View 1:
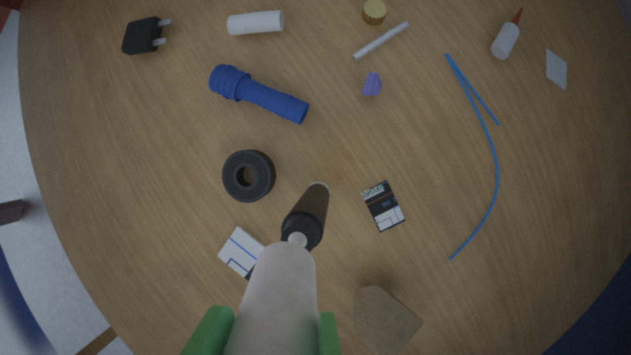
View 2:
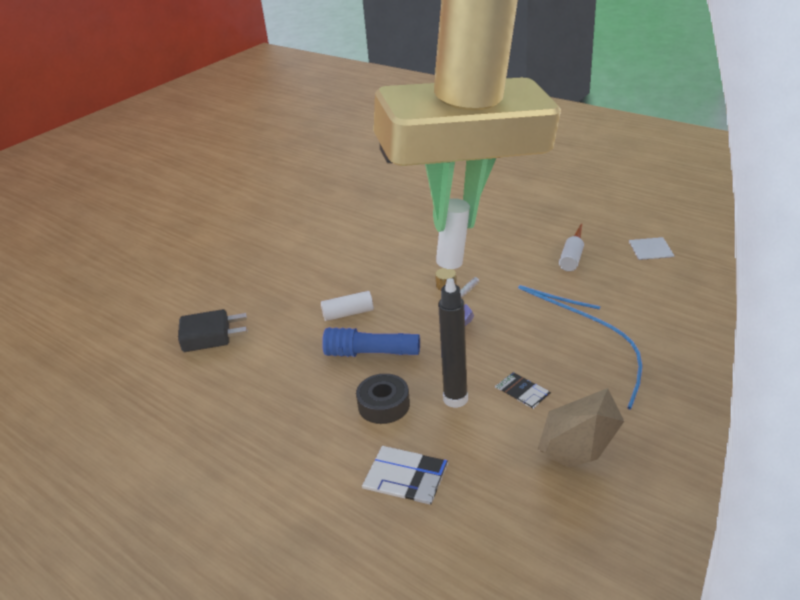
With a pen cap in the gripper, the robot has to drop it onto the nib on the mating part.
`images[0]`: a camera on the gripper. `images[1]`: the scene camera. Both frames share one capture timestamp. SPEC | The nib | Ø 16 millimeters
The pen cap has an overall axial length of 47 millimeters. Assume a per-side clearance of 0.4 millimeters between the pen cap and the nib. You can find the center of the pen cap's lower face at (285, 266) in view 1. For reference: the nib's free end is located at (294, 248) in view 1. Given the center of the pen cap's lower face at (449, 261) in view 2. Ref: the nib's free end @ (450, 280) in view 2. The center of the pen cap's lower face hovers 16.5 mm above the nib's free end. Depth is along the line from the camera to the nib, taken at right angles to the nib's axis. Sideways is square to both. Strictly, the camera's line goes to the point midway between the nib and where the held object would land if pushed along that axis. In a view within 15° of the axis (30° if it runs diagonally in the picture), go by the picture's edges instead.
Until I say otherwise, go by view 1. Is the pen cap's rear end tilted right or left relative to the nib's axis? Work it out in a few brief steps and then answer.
Leading end at (285, 266)
30 mm back along its center line: (275, 332)
If it were straight, that would be at (260, 323)
The difference has a component of 18.1 px right
At about 4.44 px/mm, that's 18.1 / 4.44 = 4.1 mm
Its rear end leans asin(4.1 / 30) = 8° that way, so its leading end points left
So: right
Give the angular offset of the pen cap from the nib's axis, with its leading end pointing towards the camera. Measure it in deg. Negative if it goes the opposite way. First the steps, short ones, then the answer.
Leading end at (285, 266)
30 mm back along its center line: (275, 332)
If it were straight, that would be at (260, 323)
The difference has a component of 3.1 px farther from the camera
At about 3.04 px/mm, that's 3.1 / 3.04 = 1.0 mm
Its rear end leans asin(1.0 / 30) = 2° that way, so its leading end points closer to the camera
So: +2
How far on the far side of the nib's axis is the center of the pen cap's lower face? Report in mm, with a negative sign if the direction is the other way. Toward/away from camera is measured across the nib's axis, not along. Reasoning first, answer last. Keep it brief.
View 1: leading end at (285, 266), nib at (294, 248)
View 2: leading end at (449, 261), nib at (450, 280)
Let g be the gap along the axis, d the offset away from view 1's camera, and s the offset to the right in view 1
s ≈ 0.0 mm
In view 1 it looks 6.9 mm out along the axis: 0.41 g + 0.91 d = 6.9
In view 2 it looks 13.6 mm out along the axis: 0.82 g - 0.56 d - 0.04 s = 13.6
Solving: g = 16.6 mm, d = 0.1 mm
So: +0.1
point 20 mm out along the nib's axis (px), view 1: (283, 271)
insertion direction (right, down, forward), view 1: [0.10, -0.10, 0.99]
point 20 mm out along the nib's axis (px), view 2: (449, 257)
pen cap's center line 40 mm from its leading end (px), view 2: (454, 214)
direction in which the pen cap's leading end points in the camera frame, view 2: [-0.06, 0.78, 0.62]
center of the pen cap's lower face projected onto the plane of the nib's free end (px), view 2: (450, 280)
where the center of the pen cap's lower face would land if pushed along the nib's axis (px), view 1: (294, 248)
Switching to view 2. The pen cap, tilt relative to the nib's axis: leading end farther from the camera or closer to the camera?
farther
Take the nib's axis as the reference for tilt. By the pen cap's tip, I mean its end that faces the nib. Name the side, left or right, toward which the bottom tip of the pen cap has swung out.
left
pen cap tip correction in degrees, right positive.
8
